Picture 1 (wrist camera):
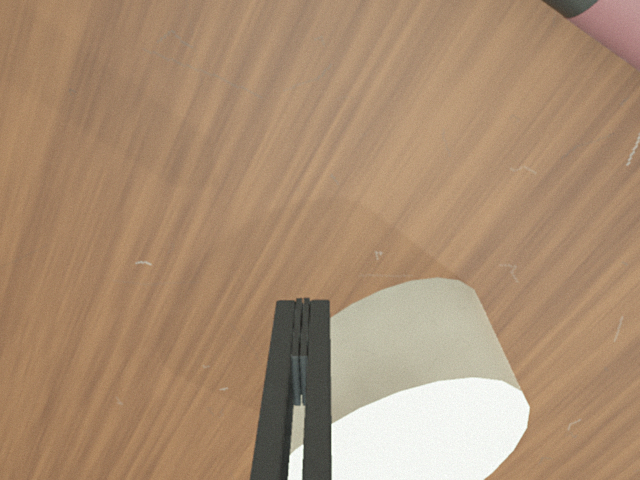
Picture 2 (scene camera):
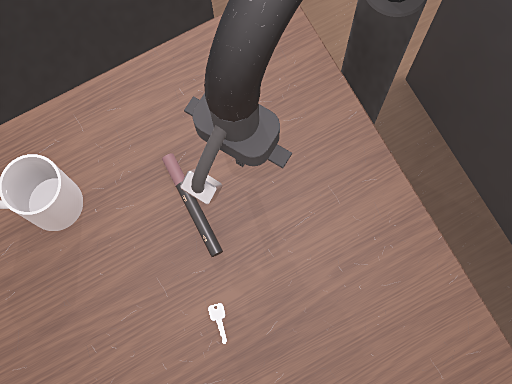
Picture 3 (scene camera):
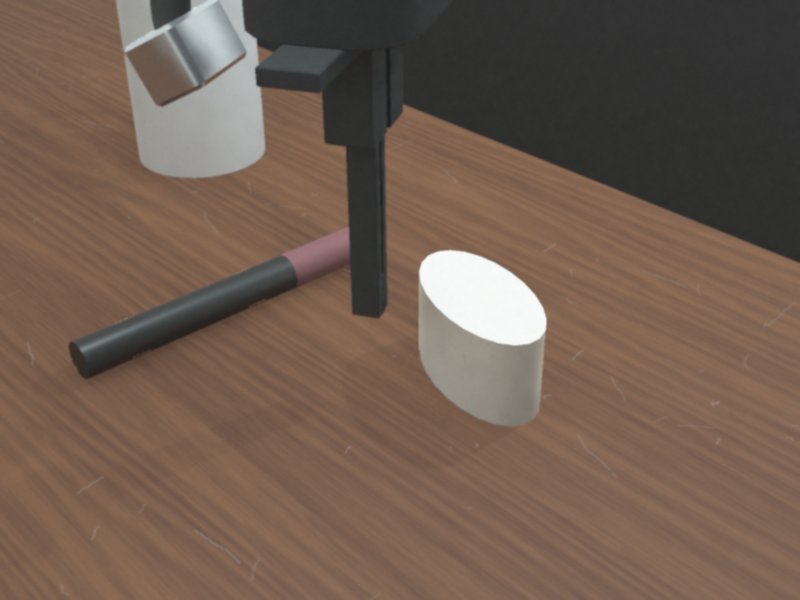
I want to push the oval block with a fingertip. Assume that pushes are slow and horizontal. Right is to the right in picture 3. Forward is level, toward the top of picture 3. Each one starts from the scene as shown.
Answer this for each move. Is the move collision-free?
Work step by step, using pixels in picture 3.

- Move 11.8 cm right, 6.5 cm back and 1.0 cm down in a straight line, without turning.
Path of the gripper's tip: (369, 311) to (725, 442)
Height above the table: 3.2 cm to 2.1 cm
After 2.4 cm, a finger hits the oval block at (442, 324).
Answer: No

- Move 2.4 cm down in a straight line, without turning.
Path of the gripper's tip: (369, 311) to (371, 363)
Height above the table: 3.2 cm to 0.8 cm
Nothing is in the way.
Answer: Yes

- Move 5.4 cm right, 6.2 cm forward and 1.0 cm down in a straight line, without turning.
Path of the gripper's tip: (369, 311) to (500, 252)
Height above the table: 3.2 cm to 2.2 cm
After 1.9 cm, a finger hits the oval block at (420, 276).
Answer: No

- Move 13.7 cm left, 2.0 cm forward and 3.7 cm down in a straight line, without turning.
Path of the gripper's tip: (369, 311) to (39, 362)
Height above the table: 3.2 cm to -0.5 cm
After 8.5 cm, a finger hits the marker at (160, 331).
Answer: No
